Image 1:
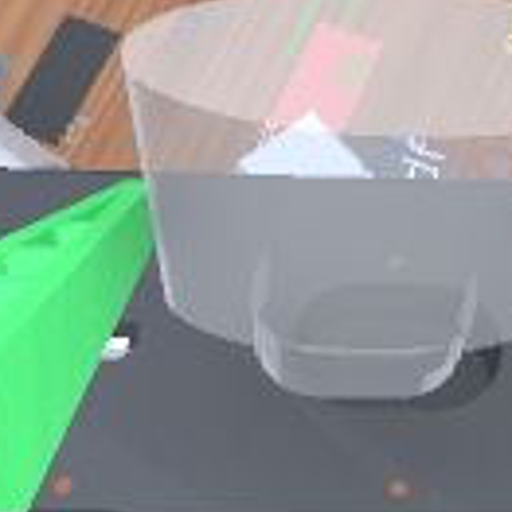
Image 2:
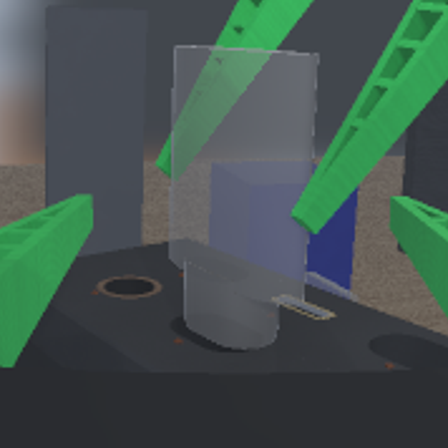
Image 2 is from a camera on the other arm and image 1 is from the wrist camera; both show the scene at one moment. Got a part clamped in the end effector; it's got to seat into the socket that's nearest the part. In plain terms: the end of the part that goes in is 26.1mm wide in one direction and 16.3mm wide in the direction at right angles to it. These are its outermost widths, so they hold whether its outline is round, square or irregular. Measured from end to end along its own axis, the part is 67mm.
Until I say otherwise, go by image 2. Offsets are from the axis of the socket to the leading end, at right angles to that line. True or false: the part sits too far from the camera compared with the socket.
False
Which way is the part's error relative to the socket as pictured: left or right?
Right
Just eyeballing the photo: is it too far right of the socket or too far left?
It's too far right.
